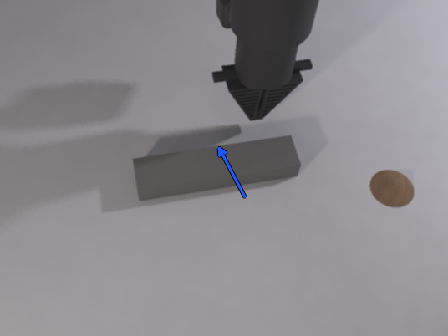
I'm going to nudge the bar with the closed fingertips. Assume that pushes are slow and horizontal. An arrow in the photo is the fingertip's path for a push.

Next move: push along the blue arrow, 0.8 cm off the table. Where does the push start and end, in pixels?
From (244, 196) to (219, 148)

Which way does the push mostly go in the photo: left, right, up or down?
up

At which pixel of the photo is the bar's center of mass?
(216, 167)

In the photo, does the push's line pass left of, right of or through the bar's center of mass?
Right of it

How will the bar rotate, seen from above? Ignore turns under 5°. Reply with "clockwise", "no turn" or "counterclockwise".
counterclockwise
